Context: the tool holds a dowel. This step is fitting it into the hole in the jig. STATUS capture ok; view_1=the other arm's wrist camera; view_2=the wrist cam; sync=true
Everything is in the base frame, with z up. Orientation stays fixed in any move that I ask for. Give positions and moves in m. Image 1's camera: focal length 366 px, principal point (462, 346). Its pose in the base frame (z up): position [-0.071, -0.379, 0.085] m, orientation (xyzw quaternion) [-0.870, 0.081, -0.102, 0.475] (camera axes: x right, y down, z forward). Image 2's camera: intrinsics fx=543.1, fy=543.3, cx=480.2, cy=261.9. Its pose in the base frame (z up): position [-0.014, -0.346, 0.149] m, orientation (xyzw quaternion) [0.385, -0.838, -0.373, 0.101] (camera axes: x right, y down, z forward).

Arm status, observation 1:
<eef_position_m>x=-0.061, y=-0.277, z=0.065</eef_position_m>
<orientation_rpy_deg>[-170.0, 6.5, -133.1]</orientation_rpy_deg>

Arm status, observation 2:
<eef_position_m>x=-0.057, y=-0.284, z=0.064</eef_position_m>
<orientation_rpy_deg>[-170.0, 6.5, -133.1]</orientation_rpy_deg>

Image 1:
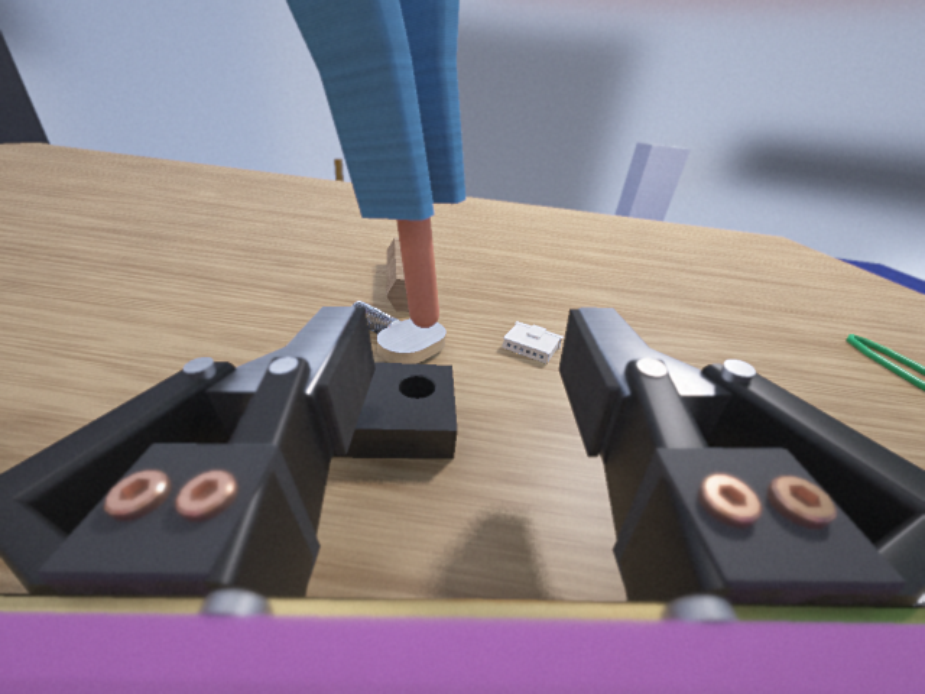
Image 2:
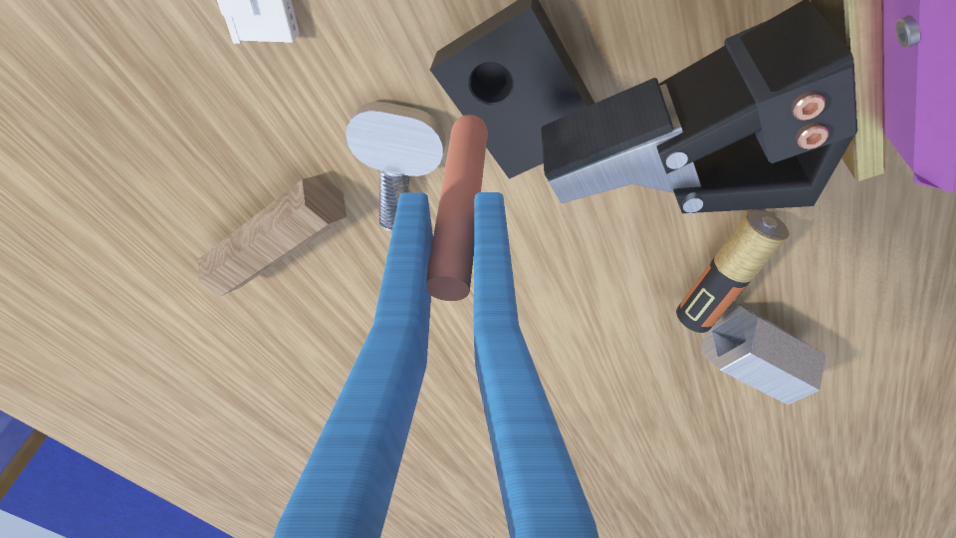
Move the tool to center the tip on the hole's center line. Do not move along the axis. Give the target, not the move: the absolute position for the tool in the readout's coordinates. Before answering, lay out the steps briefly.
Now at x=-0.057, y=-0.284, z=0.064
Move by x=-0.002, y=-0.002, z=0.000
x: -0.057 - 0.002 = -0.059
y: -0.284 - 0.002 = -0.286
z: 0.064 + 0.000 = 0.064
Final answer: x=-0.059, y=-0.286, z=0.064
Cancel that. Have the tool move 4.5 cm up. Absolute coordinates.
x=-0.057, y=-0.284, z=0.109
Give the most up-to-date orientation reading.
[-170.0, 6.5, -133.1]
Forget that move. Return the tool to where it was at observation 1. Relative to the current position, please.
x=-0.004, y=0.007, z=0.001
